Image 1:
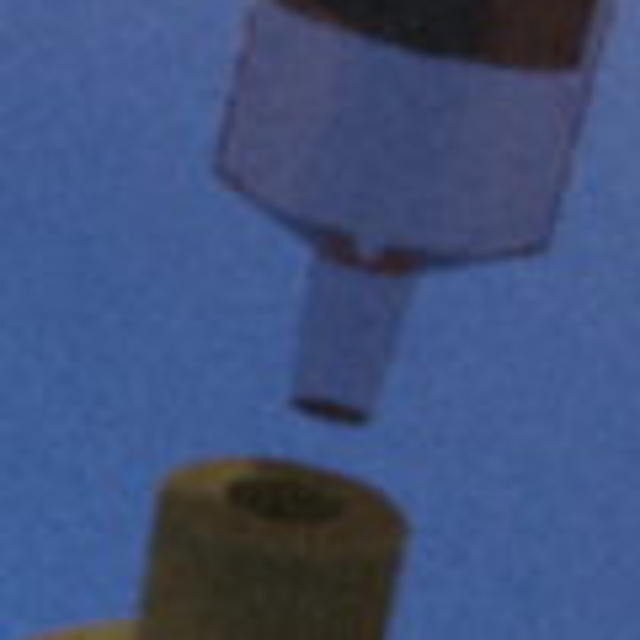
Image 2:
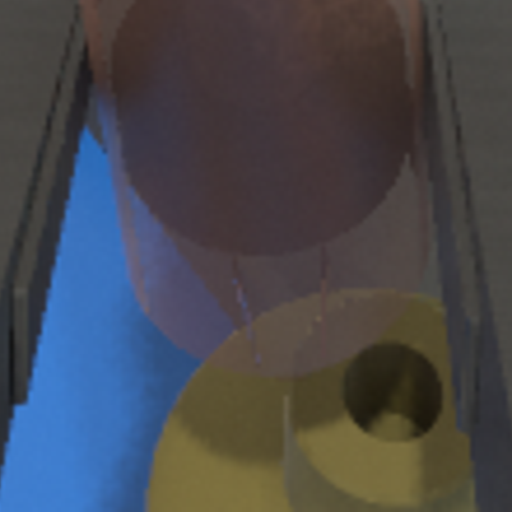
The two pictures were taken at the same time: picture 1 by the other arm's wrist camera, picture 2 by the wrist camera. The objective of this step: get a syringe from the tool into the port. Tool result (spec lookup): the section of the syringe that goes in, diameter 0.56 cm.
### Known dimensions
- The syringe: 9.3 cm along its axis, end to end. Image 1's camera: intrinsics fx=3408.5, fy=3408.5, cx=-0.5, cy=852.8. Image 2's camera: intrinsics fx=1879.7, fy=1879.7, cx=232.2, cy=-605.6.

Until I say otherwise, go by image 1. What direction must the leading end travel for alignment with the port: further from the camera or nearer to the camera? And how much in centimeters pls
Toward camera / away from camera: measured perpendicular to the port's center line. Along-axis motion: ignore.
0.63 cm nearer

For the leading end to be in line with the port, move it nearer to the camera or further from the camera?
nearer

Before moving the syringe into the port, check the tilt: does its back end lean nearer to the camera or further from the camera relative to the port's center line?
further

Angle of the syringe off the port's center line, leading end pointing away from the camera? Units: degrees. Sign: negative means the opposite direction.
-5
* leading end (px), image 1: (329, 411)
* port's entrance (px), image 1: (284, 501)
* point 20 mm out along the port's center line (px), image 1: (354, 120)
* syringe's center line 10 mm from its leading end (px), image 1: (375, 226)
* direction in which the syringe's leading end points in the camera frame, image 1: [-0.20, 0.90, 0.38]
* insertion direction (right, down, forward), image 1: [-0.13, 0.88, 0.46]
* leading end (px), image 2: (289, 346)
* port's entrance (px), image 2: (392, 391)
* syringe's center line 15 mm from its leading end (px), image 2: (272, 187)
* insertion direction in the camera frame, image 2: [0.00, 0.84, 0.55]
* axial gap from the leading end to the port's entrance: 0.30 cm
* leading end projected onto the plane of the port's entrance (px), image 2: (288, 373)
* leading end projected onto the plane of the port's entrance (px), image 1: (319, 464)
